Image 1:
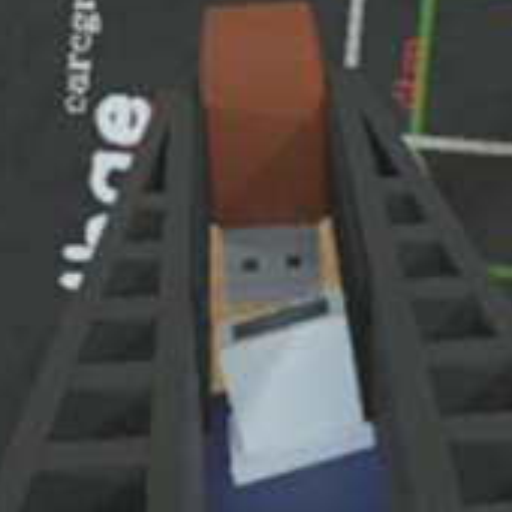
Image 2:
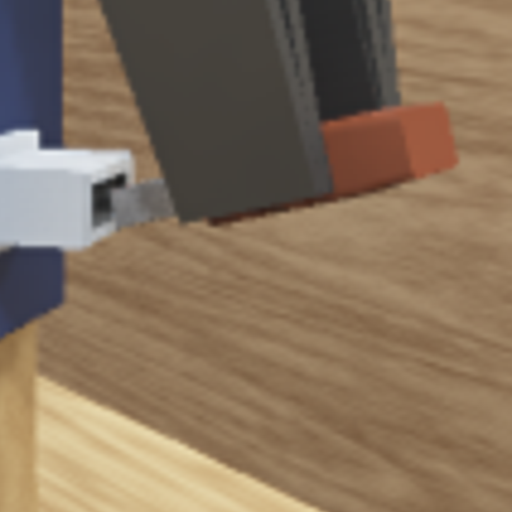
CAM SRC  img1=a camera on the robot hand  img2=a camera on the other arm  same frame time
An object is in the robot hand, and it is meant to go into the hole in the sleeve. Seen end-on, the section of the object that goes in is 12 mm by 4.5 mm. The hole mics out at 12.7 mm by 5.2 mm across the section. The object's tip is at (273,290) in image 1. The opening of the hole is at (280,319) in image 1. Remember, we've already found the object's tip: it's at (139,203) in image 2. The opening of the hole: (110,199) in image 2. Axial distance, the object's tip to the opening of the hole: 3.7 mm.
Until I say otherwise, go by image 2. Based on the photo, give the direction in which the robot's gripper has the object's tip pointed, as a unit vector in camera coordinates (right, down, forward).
[-0.83, 0.15, 0.54]
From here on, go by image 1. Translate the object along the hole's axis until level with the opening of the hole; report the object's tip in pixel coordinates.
(281,318)
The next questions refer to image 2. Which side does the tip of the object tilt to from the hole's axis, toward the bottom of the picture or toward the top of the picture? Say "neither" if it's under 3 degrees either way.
Down
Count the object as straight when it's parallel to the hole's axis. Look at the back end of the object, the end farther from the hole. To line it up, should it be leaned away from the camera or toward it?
Away
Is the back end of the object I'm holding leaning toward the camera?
Yes.
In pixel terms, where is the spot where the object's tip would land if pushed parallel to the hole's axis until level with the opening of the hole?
(110,201)
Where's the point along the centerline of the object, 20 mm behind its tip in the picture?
(288,170)
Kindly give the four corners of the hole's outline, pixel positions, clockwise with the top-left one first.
(91,184), (128,169), (128,213), (91,230)
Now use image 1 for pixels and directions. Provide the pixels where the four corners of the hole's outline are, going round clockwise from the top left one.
(231,324), (327,296), (331,313), (231,343)
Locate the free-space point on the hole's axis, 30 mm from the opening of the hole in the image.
(212,91)
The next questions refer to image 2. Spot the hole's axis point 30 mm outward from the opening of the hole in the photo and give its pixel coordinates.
(362,211)
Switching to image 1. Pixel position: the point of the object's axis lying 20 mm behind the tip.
(265,150)
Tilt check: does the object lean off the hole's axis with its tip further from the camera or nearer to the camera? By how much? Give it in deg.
16 degrees further
